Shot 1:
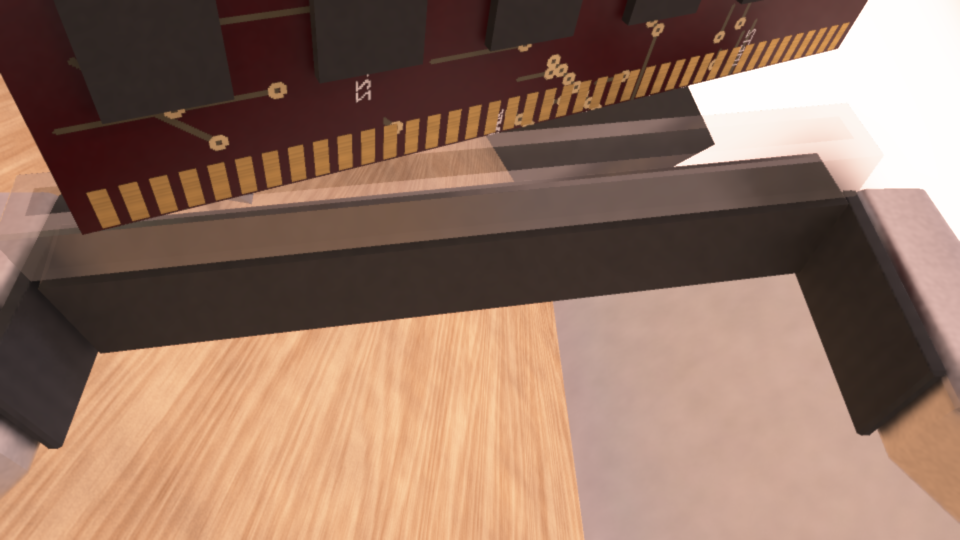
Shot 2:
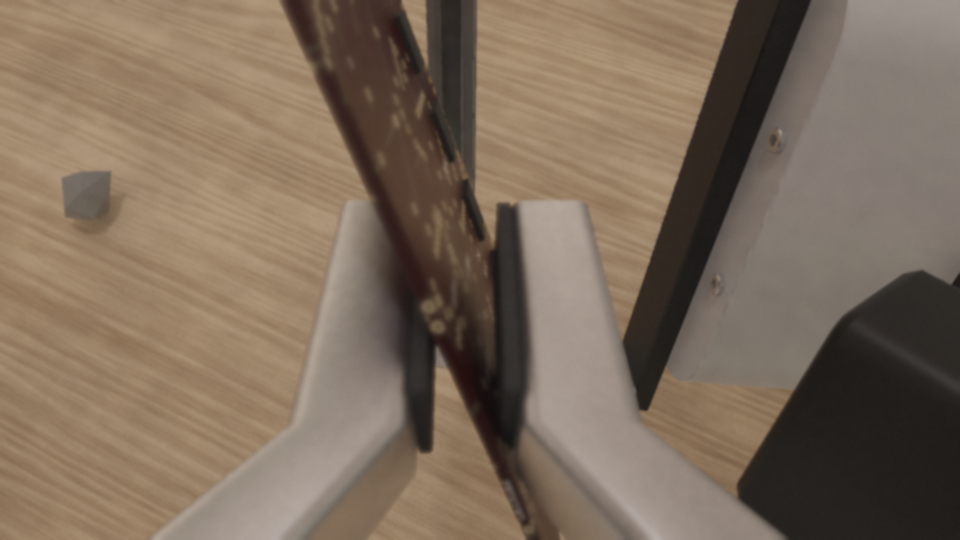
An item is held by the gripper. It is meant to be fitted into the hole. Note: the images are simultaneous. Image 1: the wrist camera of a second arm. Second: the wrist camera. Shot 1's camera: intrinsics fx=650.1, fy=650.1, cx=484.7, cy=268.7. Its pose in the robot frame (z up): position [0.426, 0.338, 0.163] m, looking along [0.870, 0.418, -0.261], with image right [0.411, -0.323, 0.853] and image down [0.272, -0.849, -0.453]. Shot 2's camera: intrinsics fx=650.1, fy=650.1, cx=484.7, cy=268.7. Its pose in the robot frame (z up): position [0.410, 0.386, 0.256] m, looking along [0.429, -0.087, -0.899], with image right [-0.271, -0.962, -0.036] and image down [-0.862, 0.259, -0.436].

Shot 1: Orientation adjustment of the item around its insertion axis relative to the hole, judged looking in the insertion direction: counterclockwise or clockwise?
clockwise
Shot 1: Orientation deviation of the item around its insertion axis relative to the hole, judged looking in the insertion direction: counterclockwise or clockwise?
counterclockwise
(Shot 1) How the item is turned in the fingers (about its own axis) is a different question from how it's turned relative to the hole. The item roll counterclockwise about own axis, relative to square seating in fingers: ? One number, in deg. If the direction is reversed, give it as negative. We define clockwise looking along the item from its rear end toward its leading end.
20
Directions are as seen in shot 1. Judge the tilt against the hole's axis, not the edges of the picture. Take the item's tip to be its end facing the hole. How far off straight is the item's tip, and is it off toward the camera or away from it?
4°, toward the camera
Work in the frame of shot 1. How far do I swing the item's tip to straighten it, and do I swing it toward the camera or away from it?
4°, away from the camera
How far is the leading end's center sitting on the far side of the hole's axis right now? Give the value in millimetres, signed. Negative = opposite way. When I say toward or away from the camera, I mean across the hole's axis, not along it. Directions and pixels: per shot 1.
1.7
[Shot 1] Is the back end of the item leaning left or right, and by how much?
Right, 6°
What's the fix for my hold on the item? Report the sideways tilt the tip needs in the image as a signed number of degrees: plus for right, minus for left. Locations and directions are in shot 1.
6°
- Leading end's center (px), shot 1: (553, 114)
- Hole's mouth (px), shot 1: (465, 162)
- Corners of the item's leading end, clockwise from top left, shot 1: (108, 215), (817, 46), (826, 53), (112, 229)
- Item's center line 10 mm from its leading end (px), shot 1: (578, 21)
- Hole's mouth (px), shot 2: (453, 184)
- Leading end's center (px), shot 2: (454, 154)
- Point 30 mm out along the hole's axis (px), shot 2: (459, 269)
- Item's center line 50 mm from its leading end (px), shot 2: (449, 285)
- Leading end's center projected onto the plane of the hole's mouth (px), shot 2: (453, 141)
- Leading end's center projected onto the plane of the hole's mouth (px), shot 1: (548, 155)
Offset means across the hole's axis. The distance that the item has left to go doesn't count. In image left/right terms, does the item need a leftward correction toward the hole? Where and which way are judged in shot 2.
Yes
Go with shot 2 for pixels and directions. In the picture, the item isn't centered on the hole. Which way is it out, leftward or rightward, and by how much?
Rightward, 0.8 mm
